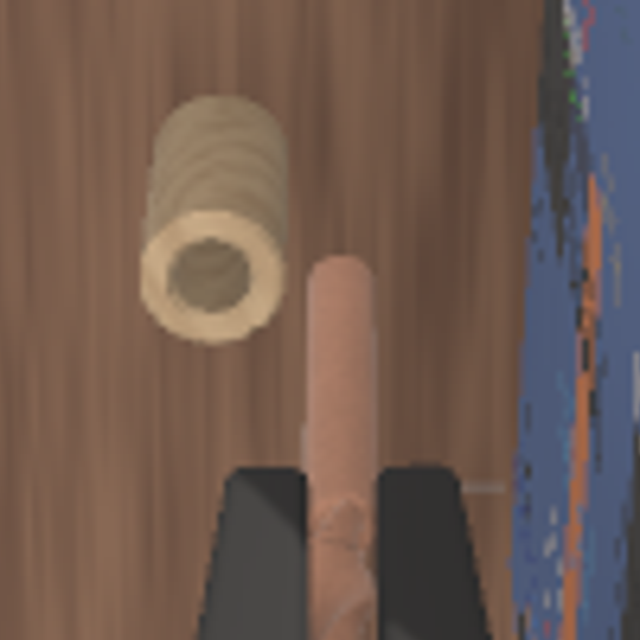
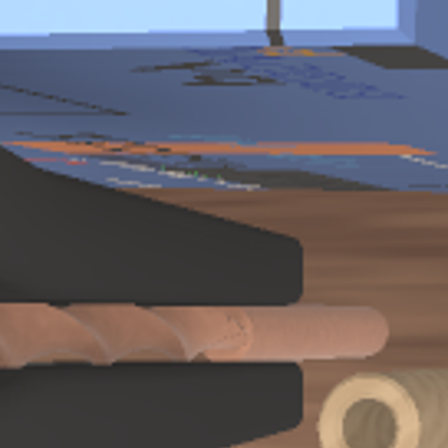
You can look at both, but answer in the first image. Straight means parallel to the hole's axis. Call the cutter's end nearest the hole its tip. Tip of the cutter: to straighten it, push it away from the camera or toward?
Away
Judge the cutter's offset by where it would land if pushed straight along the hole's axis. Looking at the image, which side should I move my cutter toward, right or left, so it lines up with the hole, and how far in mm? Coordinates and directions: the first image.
Left, 8.1 mm
